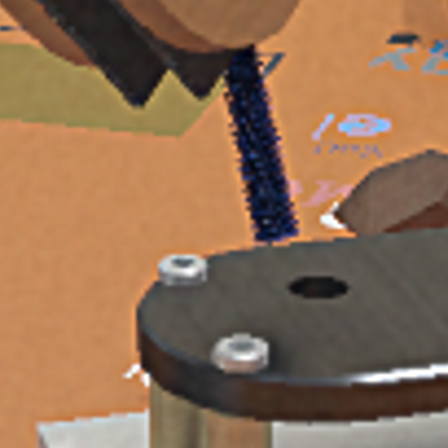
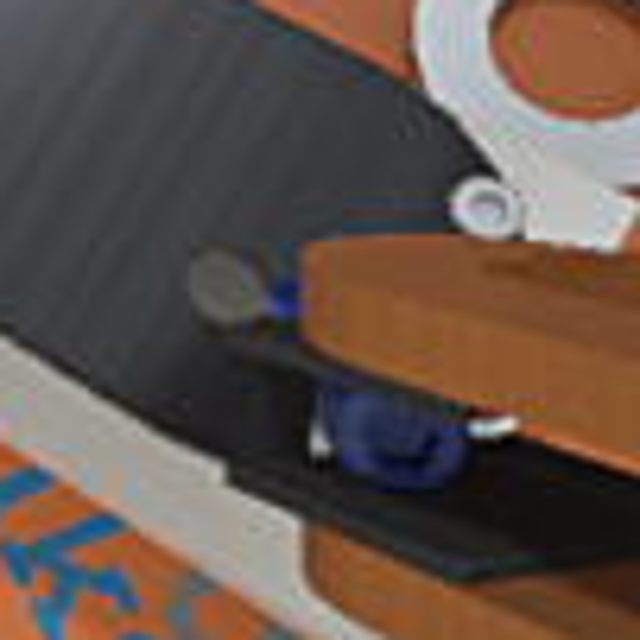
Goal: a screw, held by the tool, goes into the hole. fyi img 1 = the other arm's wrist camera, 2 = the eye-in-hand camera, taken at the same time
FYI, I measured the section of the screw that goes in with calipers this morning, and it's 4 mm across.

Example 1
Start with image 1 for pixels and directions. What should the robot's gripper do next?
Tilt the screw's back end 14 degrees right and 13 degrees toward the camera, pivoting on its tip. Shift the screw 3.4 mm right and 1.5 mm away from the camera. Then push it straight in.
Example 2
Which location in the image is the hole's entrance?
[318, 287]
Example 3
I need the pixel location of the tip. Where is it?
[277, 238]
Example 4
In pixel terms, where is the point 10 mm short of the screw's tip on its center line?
[251, 117]
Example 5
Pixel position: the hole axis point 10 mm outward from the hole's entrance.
[322, 171]
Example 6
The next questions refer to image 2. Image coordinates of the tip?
[302, 305]
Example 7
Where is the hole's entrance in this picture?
[229, 284]
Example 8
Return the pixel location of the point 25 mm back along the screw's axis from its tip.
[393, 424]
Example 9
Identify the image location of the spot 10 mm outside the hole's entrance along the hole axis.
[252, 266]
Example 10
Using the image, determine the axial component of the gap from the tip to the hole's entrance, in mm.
4.8 mm
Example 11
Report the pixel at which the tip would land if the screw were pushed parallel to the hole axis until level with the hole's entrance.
[289, 312]
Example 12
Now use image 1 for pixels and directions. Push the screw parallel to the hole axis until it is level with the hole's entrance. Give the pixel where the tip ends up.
[275, 294]
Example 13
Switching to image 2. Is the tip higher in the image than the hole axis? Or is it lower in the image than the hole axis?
Lower
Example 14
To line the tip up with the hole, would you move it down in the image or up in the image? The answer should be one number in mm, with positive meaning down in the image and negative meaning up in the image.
-1.9
